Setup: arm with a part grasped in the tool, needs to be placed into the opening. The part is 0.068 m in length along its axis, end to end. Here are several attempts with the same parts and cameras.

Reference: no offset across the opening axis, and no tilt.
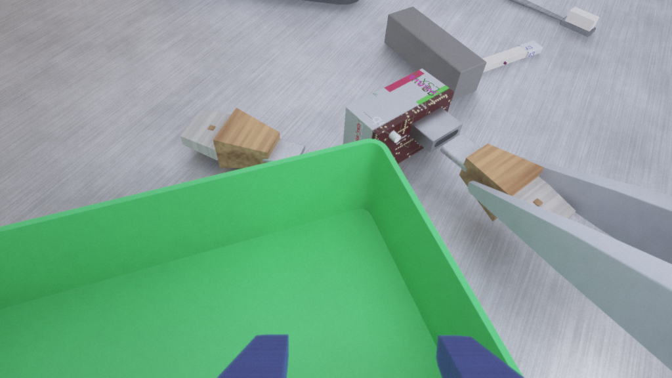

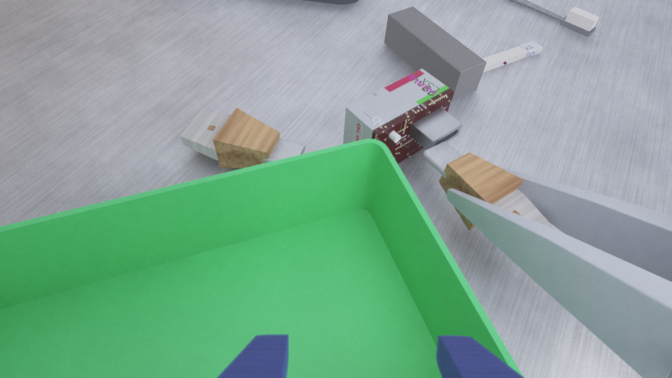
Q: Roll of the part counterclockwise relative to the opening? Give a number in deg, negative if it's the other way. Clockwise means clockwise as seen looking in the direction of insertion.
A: -6
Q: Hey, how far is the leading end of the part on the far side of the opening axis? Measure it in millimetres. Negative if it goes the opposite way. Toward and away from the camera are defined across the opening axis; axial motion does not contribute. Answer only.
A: -7.3
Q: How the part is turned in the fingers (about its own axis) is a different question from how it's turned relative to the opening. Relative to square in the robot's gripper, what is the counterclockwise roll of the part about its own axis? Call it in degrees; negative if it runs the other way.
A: 0
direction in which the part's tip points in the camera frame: [-0.58, -0.67, 0.47]

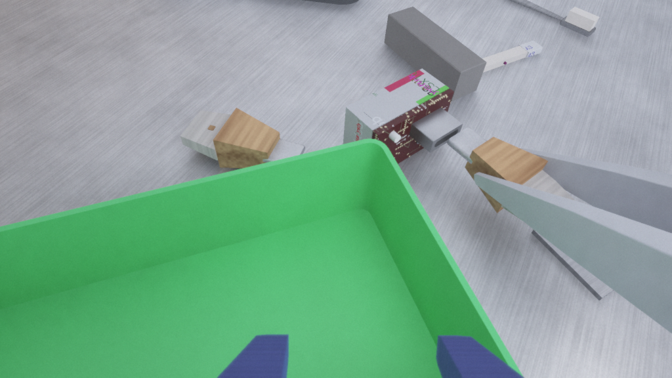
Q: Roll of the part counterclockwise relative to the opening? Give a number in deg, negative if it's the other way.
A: 0
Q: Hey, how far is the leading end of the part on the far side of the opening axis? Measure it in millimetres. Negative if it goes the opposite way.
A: +5.6
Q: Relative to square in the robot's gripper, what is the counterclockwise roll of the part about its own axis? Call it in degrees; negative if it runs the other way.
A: 0
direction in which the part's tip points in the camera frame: [-0.61, -0.65, 0.45]
